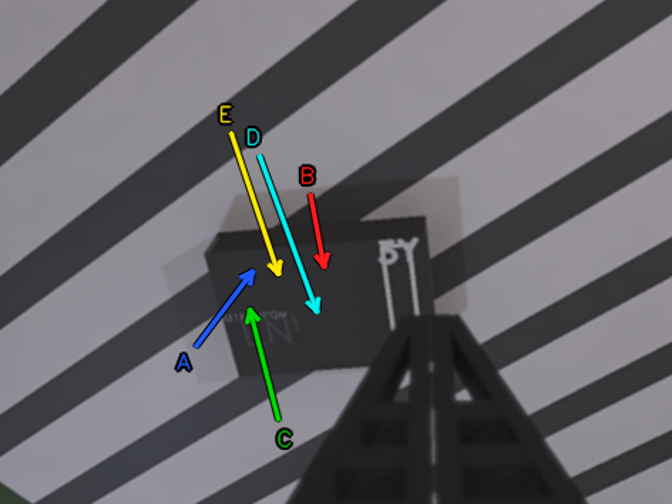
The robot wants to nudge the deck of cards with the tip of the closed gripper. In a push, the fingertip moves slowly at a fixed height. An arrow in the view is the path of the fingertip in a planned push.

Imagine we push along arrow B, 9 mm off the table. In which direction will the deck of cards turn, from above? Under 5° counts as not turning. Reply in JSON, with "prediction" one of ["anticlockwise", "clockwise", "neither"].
{"prediction": "neither"}
